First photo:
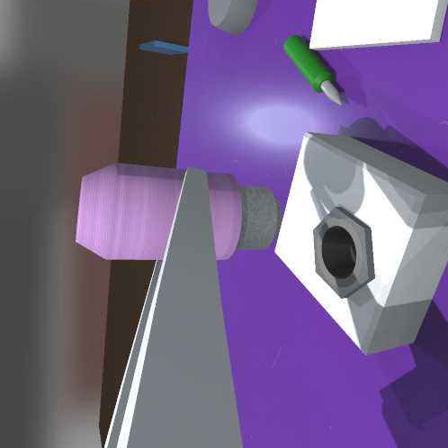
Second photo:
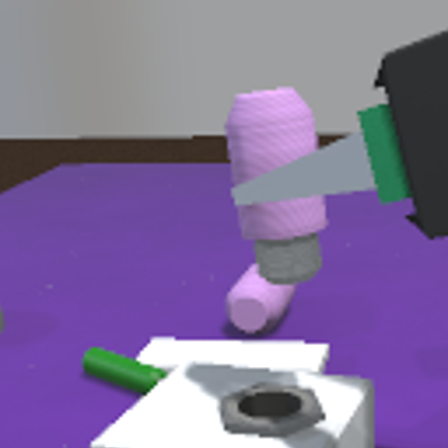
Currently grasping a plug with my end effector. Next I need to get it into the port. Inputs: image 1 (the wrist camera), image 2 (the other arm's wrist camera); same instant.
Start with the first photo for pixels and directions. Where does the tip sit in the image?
x=271, y=218
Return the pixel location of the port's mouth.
x=338, y=252
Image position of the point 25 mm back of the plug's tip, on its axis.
x=186, y=214
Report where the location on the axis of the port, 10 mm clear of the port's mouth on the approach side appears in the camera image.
x=315, y=254
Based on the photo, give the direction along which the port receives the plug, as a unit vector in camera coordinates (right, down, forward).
[0.87, 0.03, 0.48]
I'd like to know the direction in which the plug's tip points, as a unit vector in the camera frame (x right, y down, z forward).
[0.91, 0.09, 0.40]
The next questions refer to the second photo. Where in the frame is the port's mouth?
x=270, y=404
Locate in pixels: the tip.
x=291, y=278
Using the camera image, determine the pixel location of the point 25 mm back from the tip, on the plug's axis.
x=278, y=190
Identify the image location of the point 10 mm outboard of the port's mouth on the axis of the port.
x=268, y=371
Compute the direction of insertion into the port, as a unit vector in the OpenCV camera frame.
[0.05, 0.93, 0.36]
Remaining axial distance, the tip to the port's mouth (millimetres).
32.3 mm
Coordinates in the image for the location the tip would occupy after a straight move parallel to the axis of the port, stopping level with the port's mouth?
x=296, y=383
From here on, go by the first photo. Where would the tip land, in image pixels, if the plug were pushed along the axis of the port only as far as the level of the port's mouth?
x=354, y=216
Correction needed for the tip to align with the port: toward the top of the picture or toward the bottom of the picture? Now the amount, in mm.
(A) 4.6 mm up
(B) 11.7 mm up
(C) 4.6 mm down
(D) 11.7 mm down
D
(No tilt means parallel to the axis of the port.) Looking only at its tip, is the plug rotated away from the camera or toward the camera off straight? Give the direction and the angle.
Toward the camera, 4°
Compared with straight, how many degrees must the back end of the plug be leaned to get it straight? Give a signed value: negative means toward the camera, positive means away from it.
-4°
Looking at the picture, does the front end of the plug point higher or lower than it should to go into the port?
lower
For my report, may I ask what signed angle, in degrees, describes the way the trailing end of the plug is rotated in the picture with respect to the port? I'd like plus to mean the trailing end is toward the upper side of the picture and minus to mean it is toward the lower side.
+4°
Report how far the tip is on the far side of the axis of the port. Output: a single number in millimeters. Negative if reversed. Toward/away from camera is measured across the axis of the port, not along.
-10.2
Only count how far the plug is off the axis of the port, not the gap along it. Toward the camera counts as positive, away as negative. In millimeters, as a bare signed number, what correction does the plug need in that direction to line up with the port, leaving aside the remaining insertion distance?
-10.2
